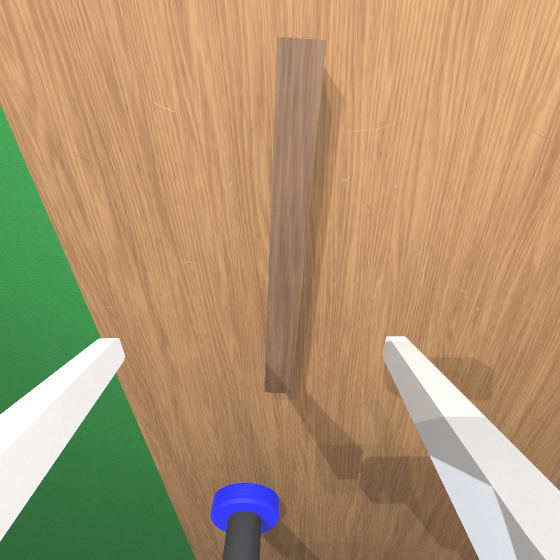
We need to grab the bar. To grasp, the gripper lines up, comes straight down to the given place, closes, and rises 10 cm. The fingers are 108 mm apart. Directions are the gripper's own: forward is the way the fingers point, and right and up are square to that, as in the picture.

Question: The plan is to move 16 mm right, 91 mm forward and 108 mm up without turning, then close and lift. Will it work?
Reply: Yes
